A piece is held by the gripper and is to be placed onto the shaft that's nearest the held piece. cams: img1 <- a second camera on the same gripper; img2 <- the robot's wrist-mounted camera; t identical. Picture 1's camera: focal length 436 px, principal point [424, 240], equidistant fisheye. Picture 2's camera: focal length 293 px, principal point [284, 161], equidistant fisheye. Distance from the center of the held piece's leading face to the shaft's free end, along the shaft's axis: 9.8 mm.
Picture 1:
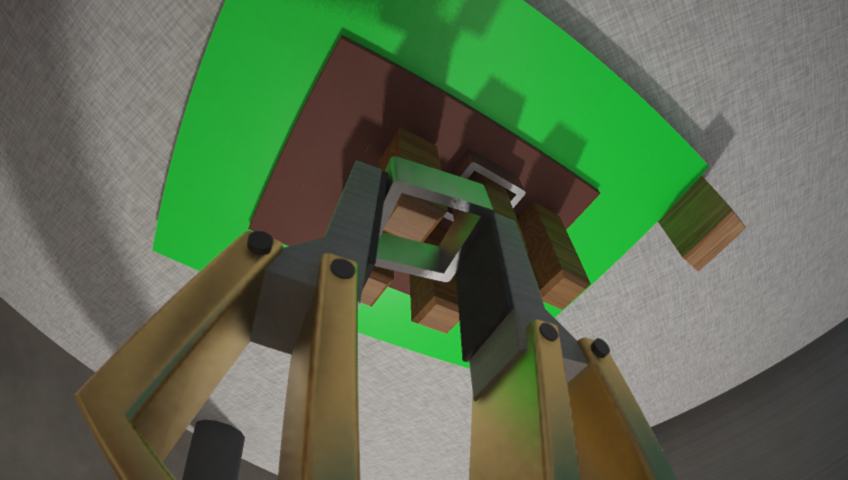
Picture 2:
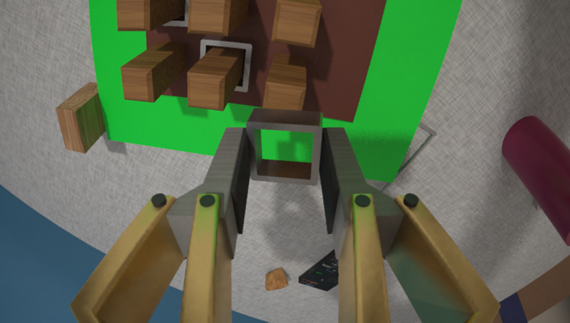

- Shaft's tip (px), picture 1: [410, 222]
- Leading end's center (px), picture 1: [419, 209]
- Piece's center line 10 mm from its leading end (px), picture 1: [423, 231]
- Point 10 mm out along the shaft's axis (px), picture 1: [411, 242]
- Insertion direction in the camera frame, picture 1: [-0.05, -0.63, 0.77]
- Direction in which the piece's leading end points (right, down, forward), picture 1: [-0.11, -0.66, 0.74]
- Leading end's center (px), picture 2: [287, 139]
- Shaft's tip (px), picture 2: [282, 104]
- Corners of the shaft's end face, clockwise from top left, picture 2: [269, 88], [300, 93], [295, 120], [265, 115]
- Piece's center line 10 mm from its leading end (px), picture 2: [284, 152]
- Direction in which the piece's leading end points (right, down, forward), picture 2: [0.13, -0.59, 0.79]
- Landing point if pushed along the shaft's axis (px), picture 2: [288, 128]
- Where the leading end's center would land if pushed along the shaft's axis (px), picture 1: [418, 191]
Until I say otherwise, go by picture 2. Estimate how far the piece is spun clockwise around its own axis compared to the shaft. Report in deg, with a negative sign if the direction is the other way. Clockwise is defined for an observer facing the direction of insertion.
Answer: -8.2
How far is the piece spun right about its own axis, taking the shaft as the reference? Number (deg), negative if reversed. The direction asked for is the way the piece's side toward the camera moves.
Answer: -8.2
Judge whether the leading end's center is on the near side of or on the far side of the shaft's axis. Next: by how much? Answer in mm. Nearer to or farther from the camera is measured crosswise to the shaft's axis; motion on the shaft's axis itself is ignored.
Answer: 11.7 mm to the far side
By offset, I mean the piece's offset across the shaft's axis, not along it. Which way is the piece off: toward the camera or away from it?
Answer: Away from the camera, 11.7 mm.
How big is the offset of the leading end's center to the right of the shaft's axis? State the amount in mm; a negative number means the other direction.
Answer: 3.7
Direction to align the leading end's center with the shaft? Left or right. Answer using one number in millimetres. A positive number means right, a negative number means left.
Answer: -3.7
